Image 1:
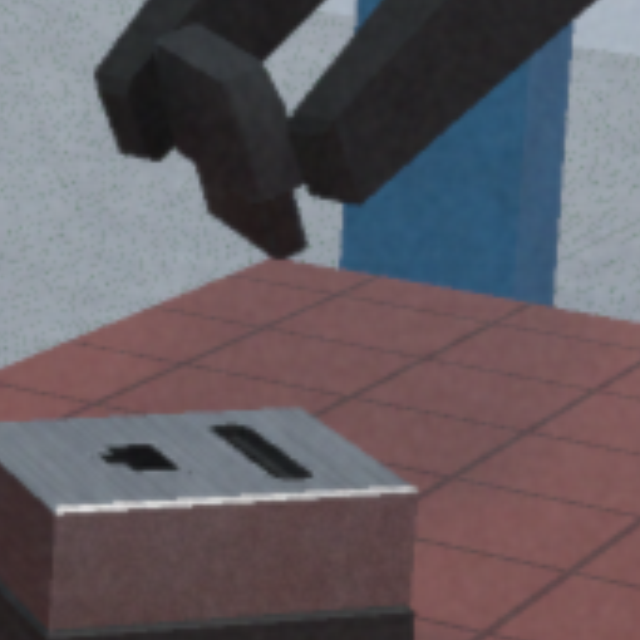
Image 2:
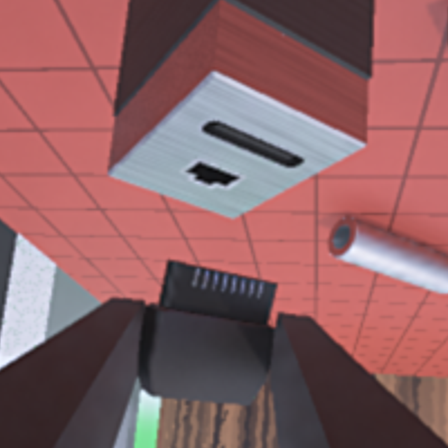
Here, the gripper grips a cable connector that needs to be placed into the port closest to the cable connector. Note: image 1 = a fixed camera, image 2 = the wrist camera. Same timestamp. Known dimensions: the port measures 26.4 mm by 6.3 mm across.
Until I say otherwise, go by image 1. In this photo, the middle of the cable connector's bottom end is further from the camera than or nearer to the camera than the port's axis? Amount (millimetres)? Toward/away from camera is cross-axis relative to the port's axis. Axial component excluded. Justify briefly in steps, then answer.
Image 1: leading end at [257, 229], port at [260, 451]
Image 2: leading end at [225, 271], port at [254, 145]
Let g be the gap along the axis, d the offset away from image 1's camera, and s the offset to the right in image 1
s ≈ -2.4 mm
In image 1 it looks 30.6 mm out along the axis: 0.96 g + 0.28 d = 30.6
In image 2 it looks 25.6 mm out along the axis: 0.86 g - 0.42 d - 0.28 s = 25.6
Solving: g = 30.8 mm, d = 3.7 mm
=> further, 3.7 mm
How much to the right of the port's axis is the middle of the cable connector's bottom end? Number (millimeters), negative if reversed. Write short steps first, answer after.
Leading end at [257, 229], port at [260, 451]
Gap along the axis ≈ 30.8 mm
Pushed straight in, it lands at [244, 442]
Its miss has a component of 16.9 px to the left
Scale that way ≈ 7.1 px/mm
Offset = 16.9 / 7.1 = 2.4 mm
=> -2.4
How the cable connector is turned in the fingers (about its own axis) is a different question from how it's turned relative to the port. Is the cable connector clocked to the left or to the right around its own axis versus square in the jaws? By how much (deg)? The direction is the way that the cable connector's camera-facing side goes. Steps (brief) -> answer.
Across its leading end, its midline runs from [239, 236] to [275, 221]
Square in the fingers, that would run from [245, 238] to [269, 219]
So it's rolled about 28° to the left
=> left, 28°
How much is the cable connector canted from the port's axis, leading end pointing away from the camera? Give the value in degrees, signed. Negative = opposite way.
12
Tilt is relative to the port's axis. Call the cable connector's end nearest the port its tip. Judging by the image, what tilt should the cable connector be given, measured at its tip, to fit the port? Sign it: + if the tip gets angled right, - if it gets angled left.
-18°
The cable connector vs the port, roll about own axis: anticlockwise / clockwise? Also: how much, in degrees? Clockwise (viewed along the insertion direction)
anticlockwise, 1°
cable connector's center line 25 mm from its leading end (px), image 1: [212, 68]
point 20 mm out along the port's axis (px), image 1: [269, 312]
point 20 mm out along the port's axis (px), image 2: [248, 228]
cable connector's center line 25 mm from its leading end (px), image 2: [199, 385]
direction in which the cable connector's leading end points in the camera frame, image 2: [0.22, -0.97, -0.12]
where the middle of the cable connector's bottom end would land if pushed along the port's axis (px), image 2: [236, 139]
